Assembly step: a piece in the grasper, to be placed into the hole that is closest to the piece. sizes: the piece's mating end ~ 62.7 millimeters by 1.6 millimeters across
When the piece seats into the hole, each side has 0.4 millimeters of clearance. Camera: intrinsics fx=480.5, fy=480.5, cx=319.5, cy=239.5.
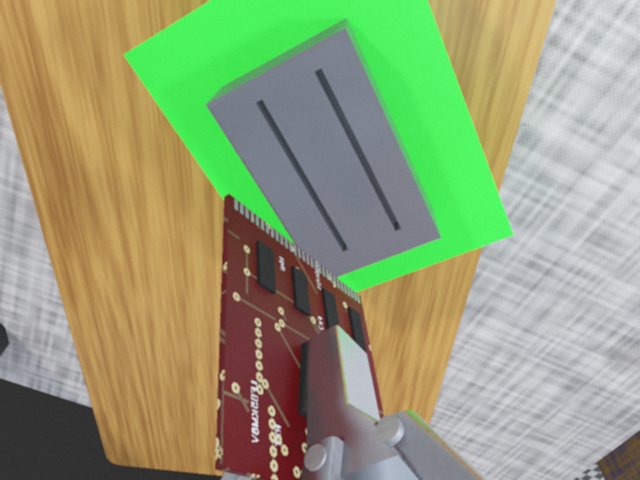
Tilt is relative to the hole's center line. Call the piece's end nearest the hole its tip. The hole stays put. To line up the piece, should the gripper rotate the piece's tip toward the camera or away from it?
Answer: Rotate the tip 15° away from the camera.

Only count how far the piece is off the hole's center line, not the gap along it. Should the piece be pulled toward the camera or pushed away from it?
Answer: pulled

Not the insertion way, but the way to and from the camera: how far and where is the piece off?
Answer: 5.2 mm too far from the camera

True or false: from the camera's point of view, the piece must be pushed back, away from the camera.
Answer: False

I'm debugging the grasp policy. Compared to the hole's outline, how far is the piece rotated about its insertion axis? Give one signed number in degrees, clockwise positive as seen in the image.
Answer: -8°

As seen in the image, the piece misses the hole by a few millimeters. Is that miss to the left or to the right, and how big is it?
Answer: To the right, 3.1 mm

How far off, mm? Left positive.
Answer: -3.1 mm

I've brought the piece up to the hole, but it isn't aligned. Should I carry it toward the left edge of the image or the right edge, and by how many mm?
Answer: The left edge, 3.1 mm

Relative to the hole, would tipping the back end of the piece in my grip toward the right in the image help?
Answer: No
